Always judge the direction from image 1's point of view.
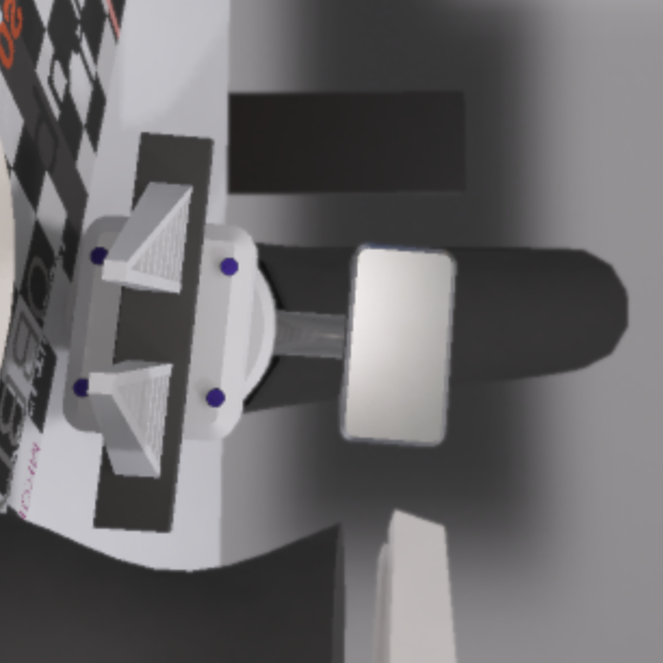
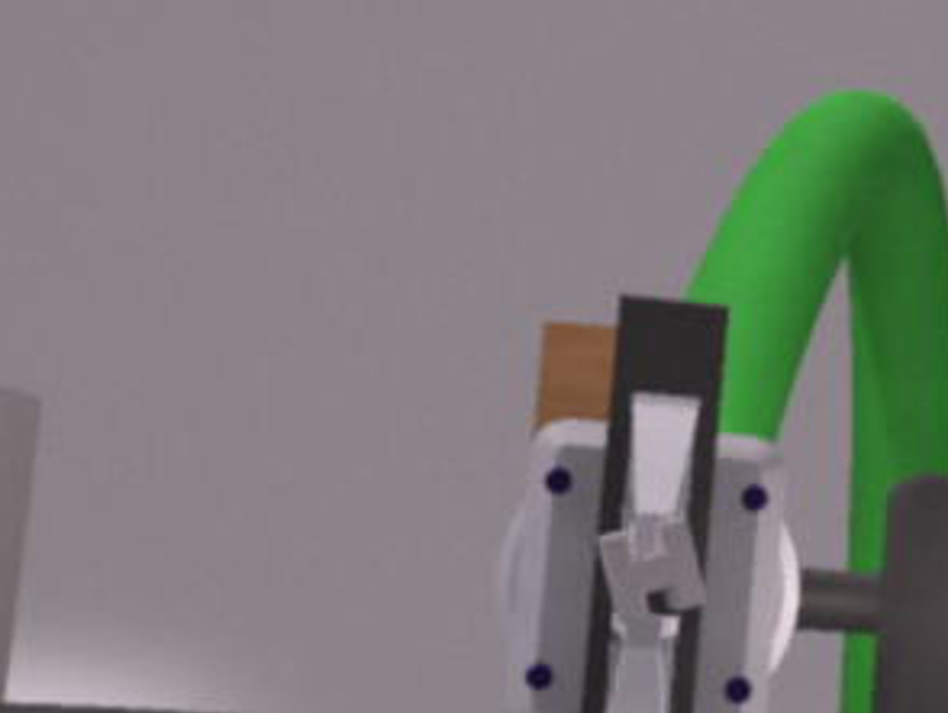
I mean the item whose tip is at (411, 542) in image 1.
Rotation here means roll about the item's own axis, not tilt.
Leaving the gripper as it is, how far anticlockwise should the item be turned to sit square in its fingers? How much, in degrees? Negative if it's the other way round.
18.9
